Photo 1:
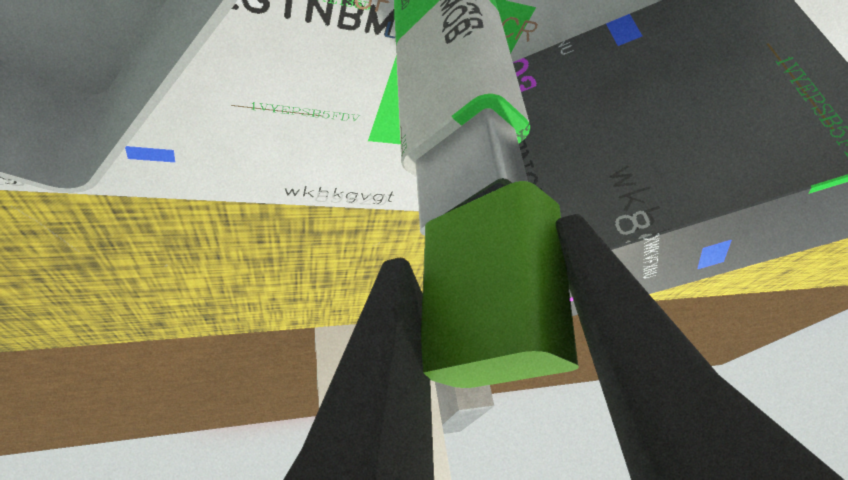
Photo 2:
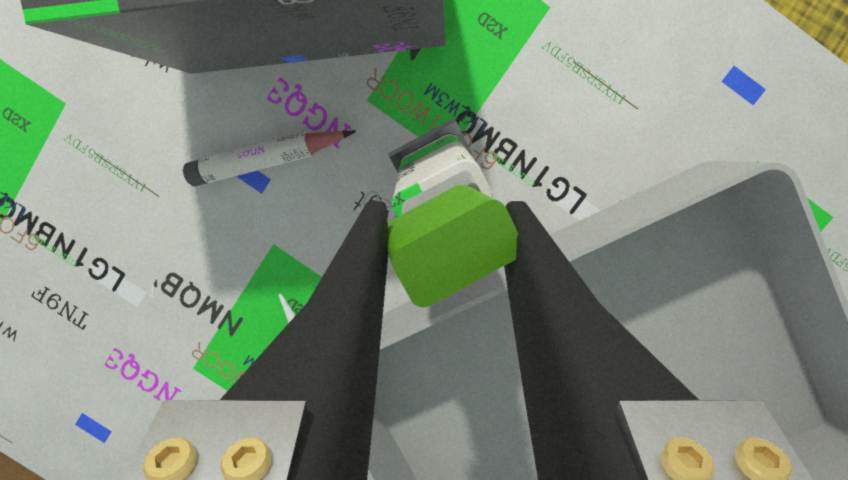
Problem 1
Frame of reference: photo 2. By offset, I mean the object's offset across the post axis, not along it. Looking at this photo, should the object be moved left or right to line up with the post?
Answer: It should be moved right.
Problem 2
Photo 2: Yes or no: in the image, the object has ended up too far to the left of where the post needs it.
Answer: Yes
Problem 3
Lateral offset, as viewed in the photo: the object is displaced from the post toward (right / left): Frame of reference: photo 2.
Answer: Left
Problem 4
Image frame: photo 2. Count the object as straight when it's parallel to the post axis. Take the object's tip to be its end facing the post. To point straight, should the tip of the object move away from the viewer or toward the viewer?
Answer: toward
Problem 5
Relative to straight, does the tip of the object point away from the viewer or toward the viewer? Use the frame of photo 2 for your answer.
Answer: away
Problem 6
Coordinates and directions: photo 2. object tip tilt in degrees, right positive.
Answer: -8
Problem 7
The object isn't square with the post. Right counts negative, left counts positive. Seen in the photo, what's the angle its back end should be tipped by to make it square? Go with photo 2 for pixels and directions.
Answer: 8°
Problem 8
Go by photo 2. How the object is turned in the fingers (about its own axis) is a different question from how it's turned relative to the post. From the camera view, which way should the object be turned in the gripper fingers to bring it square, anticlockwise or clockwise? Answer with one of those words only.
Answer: clockwise
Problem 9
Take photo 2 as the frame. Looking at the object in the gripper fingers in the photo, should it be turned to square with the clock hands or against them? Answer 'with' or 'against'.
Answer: with
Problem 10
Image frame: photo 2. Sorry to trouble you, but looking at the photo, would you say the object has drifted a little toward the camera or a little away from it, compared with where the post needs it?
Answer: away
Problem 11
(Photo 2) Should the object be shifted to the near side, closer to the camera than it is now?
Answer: Yes
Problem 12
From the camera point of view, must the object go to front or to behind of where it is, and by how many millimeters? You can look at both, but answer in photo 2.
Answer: To front, 1 mm
